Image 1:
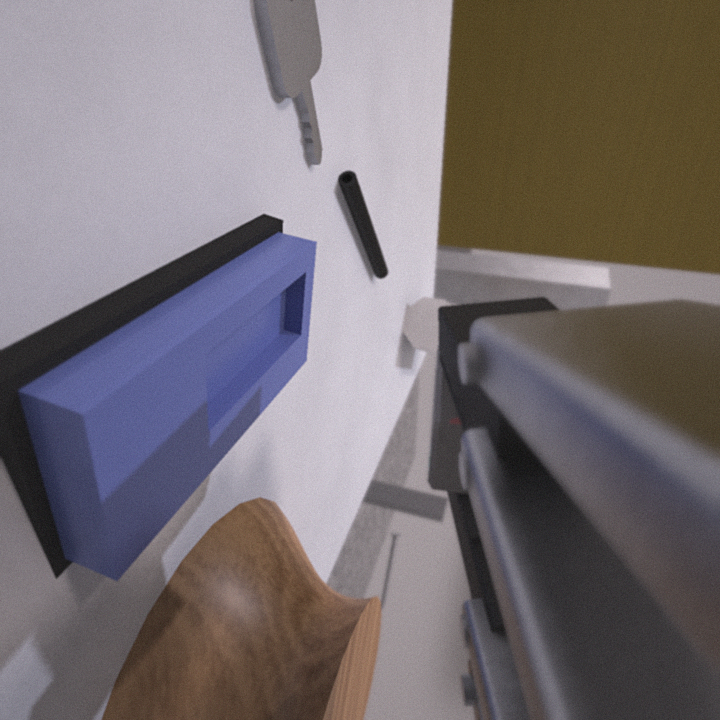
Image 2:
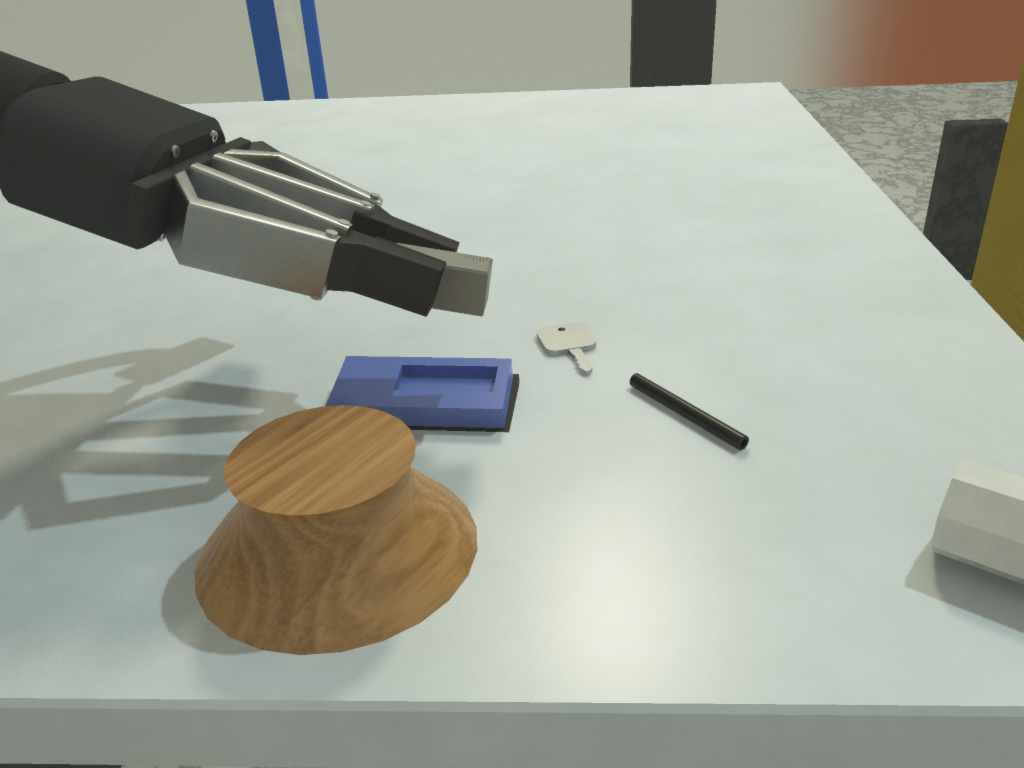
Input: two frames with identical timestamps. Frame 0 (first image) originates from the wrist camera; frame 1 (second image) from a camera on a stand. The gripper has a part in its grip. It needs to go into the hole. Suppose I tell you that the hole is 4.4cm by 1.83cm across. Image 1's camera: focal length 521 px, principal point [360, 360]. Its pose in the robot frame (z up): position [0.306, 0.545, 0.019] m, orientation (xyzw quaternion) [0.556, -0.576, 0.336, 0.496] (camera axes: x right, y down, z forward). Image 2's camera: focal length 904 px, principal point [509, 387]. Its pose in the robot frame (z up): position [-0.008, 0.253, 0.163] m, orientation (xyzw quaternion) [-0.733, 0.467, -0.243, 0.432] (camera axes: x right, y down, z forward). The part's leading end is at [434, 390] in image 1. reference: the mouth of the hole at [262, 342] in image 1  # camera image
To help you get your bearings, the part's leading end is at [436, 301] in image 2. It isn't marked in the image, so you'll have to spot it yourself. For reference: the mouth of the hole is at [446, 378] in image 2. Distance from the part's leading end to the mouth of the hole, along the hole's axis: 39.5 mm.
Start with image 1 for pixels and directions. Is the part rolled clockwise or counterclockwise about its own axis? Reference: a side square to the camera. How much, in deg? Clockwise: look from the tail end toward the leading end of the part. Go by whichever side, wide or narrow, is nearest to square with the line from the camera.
34° counterclockwise

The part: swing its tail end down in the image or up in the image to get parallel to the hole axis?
down

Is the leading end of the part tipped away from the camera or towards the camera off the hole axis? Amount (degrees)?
5° towards

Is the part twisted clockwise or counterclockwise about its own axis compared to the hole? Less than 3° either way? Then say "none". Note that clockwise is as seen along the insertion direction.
none

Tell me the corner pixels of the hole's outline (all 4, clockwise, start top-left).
[205, 354], [306, 271], [301, 335], [208, 432]

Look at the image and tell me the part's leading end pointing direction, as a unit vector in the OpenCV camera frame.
[-0.99, -0.09, 0.13]

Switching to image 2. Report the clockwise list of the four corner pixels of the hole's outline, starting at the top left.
[401, 364], [498, 366], [492, 392], [393, 390]

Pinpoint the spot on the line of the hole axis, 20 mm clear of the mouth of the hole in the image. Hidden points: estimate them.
[441, 341]

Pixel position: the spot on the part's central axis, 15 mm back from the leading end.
[439, 268]

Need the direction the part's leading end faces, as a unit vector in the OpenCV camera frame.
[-0.12, 0.84, 0.54]

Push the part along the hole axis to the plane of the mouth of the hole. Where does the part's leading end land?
[446, 376]

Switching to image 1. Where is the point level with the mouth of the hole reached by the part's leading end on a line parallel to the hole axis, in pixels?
[262, 338]

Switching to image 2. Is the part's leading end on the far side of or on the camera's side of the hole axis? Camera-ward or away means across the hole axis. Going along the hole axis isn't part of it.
far side

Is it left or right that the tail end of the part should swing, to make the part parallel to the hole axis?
left

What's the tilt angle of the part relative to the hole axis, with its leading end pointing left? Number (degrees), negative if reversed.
11
